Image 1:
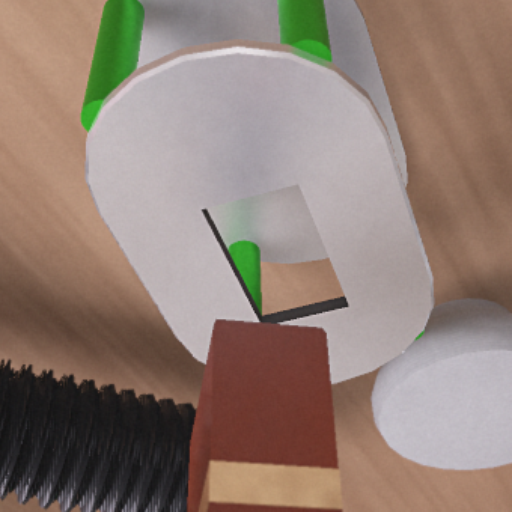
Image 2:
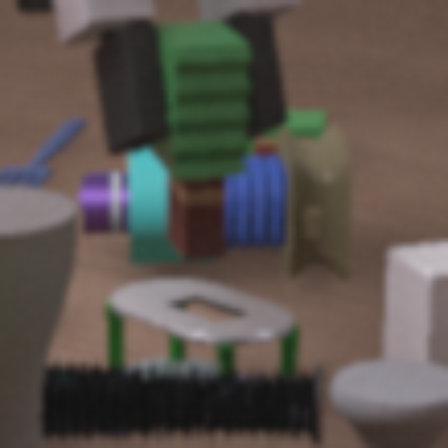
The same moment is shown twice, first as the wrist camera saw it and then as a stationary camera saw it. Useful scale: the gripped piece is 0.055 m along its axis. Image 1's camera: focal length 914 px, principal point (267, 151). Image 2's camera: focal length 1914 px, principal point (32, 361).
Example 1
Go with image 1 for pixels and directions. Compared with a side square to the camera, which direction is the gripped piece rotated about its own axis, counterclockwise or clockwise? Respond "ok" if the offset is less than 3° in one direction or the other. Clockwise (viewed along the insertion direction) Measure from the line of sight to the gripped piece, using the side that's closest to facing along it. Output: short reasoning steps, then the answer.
Across its leading end, its midline runs from (204, 379) to (302, 386)
Square to the camera, that would run from (203, 384) to (303, 382)
So it's rolled about 9° clockwise
So: clockwise
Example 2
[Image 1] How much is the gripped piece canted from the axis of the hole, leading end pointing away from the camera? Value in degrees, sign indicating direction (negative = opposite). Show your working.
Leading end at (253, 383)
10 mm back along its center line: (255, 474)
If it were straight, that would be at (255, 473)
The difference has a component of 1.9 px away from the camera
At about 5.87 px/mm, that's 1.9 / 5.87 = 0.3 mm
Its back end leans asin(0.3 / 10) = 2° that way, so its leading end points towards the camera
So: -2
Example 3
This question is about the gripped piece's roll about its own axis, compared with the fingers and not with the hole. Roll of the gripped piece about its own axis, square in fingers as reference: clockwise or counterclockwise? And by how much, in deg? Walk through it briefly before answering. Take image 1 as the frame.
Across its leading end, its midline runs from (204, 379) to (302, 386)
Square in the fingers, that would run from (203, 384) to (303, 381)
So it's rolled about 10° clockwise
So: 10° clockwise
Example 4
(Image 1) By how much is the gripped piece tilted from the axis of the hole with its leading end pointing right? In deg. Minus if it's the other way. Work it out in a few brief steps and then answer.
Leading end at (253, 383)
10 mm back along its center line: (255, 474)
If it were straight, that would be at (255, 473)
The difference has a component of 0.5 px left
At about 10.78 px/mm, that's 0.5 / 10.78 = 0.0 mm
Its back end leans asin(0.0 / 10) = 0° that way
So: 0
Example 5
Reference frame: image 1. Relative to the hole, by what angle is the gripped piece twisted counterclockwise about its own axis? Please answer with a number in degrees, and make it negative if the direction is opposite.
-27
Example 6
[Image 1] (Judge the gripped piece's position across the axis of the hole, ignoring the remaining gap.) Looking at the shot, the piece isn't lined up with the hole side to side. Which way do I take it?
Right
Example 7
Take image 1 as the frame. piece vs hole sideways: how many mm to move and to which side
3.2 mm, right
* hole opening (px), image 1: (279, 260)
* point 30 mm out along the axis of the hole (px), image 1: (291, 503)
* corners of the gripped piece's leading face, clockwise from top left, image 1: (216, 318), (322, 327), (286, 438), (193, 432)
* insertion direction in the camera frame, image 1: [-0.03, -0.64, 0.77]
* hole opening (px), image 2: (206, 309)
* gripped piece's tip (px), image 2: (195, 248)
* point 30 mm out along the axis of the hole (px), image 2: (207, 196)
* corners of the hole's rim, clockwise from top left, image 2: (163, 304), (196, 295), (250, 314), (217, 323)
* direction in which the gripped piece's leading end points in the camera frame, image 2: [0.02, 0.93, 0.37]
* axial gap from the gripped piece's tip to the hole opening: 16.8 mm
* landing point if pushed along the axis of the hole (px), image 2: (195, 310)
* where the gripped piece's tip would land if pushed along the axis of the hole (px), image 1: (251, 261)
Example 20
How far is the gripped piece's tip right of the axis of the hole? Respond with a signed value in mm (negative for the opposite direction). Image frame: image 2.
-2.9
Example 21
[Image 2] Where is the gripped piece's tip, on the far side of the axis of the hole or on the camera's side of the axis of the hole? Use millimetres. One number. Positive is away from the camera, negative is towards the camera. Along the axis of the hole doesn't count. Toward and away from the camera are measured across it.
-1.3
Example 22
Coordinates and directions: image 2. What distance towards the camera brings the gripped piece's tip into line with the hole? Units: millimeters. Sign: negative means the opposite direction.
-1.3
